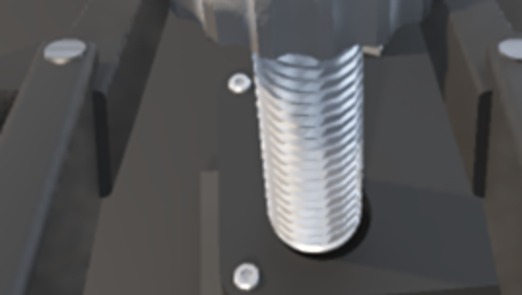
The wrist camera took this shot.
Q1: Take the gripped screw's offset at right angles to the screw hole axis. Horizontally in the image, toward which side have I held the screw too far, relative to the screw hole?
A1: The left.
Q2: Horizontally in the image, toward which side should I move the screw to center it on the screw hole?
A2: The right.
